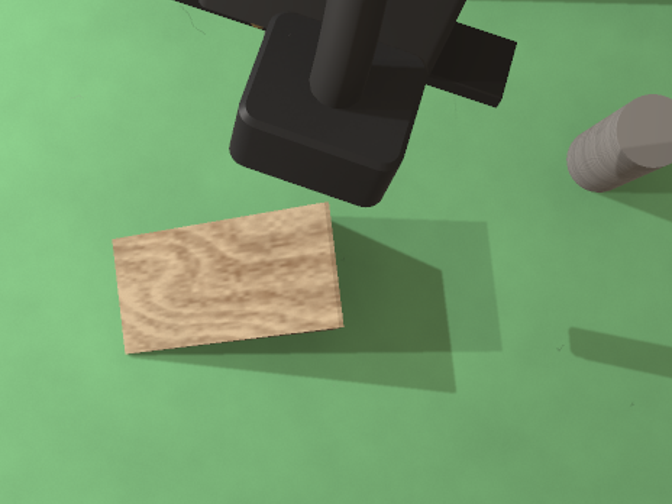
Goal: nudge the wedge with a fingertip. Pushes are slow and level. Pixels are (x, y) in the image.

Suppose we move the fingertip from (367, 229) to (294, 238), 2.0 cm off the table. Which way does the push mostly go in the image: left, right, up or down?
left

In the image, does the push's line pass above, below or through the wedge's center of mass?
Above it

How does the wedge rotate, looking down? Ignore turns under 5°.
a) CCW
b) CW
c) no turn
a
